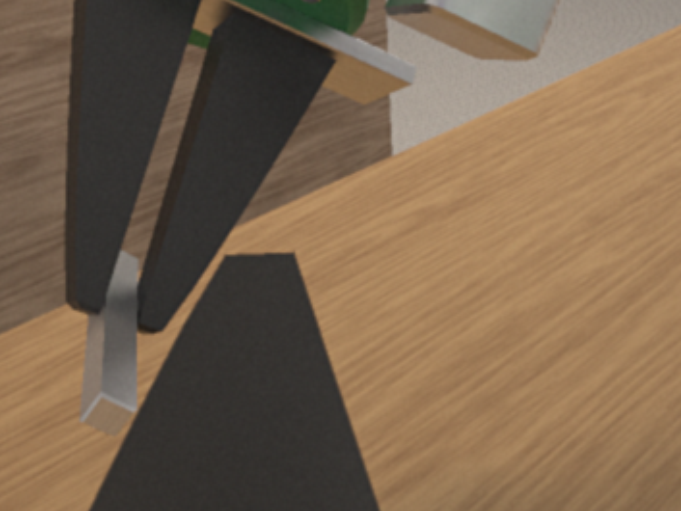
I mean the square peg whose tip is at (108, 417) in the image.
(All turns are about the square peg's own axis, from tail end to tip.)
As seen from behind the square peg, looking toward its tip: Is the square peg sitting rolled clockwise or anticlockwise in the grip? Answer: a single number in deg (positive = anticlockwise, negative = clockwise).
6
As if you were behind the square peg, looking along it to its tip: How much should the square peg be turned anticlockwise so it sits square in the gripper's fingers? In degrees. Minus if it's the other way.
-6
